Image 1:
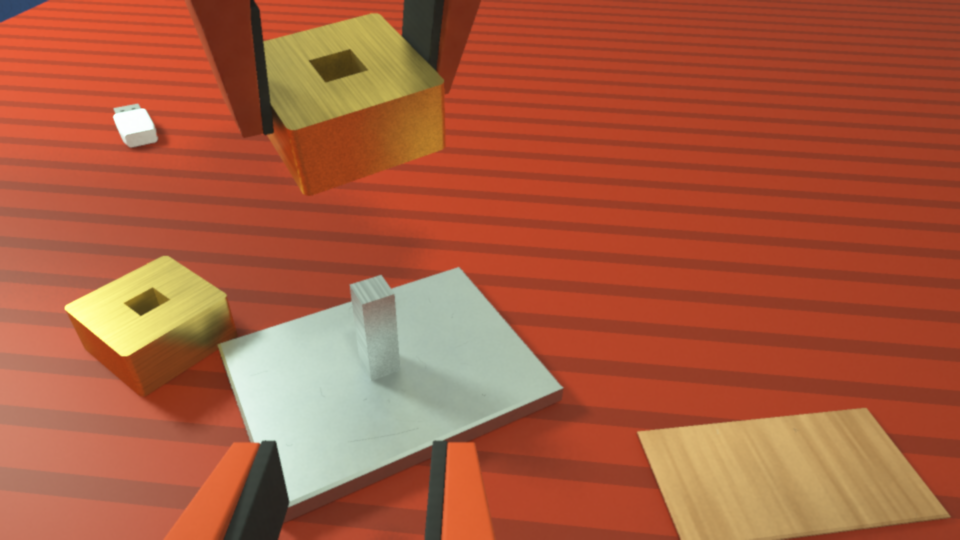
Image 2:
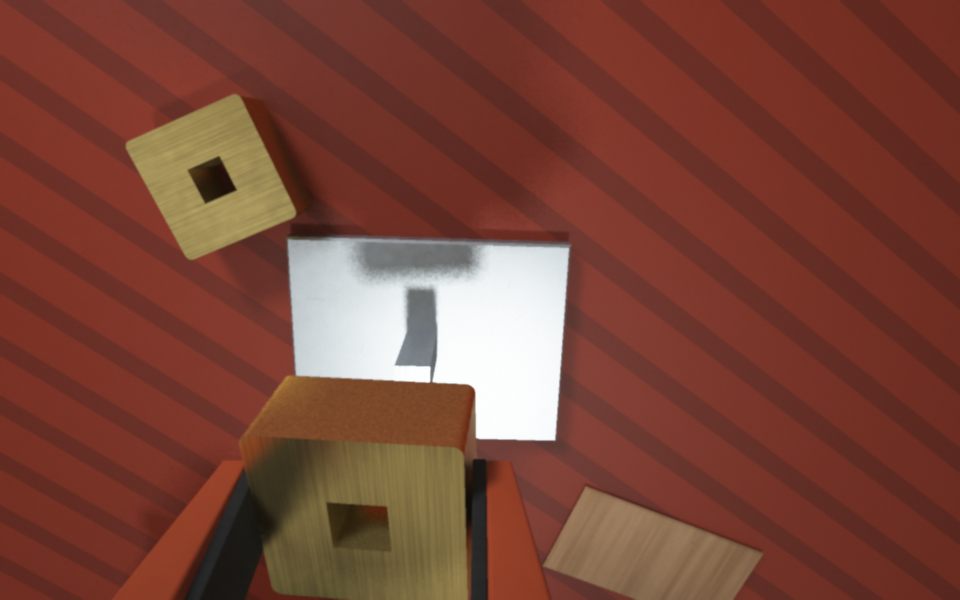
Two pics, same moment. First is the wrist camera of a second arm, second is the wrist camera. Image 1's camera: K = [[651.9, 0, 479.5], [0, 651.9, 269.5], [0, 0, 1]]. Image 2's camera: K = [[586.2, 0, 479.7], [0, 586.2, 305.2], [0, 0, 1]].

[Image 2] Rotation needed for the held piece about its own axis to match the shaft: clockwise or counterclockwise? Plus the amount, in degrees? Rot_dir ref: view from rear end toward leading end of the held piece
2° clockwise

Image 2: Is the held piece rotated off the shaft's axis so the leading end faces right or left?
Right

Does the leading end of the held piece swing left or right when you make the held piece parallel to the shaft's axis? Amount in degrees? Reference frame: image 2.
3° left

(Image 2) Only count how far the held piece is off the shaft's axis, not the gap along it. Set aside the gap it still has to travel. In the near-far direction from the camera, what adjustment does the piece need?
Move it farther from the camera.

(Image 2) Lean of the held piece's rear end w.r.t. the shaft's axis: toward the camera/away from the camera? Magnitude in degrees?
10° away

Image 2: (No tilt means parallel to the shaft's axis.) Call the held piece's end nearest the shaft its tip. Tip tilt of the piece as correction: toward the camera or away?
As correction, the tip should be tilted 10° away from the camera.
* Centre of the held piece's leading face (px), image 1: (348, 131)
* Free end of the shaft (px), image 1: (371, 289)
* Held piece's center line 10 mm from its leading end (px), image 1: (343, 94)
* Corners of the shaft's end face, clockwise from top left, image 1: (349, 284), (381, 274), (394, 293), (361, 304)
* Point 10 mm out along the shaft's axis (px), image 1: (368, 259)
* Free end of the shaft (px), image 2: (411, 383)
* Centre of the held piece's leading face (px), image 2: (385, 456)
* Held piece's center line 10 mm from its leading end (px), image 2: (371, 495)
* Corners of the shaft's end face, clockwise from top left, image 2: (393, 366), (429, 367), (429, 399), (394, 398)
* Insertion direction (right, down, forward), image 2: [0.00, -0.28, 0.96]
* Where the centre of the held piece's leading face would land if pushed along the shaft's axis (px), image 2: (411, 366)
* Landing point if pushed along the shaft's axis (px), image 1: (365, 279)

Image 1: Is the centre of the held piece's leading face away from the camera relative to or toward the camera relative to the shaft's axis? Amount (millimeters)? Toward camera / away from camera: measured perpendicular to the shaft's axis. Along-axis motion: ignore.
4.6 mm away

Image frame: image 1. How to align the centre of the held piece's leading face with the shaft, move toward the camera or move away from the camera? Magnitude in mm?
4.6 mm toward
